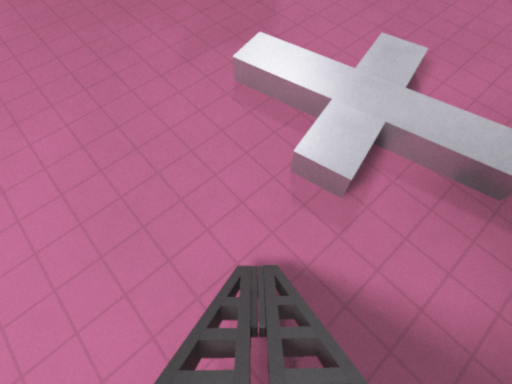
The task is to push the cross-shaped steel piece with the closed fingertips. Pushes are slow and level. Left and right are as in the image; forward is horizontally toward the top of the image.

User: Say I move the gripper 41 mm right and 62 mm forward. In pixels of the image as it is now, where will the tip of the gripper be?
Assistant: [344, 135]

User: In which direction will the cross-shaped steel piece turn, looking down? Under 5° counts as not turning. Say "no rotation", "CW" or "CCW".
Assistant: no rotation

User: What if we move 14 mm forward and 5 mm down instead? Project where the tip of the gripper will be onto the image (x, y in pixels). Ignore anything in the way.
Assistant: [257, 237]

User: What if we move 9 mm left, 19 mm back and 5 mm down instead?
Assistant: [231, 330]
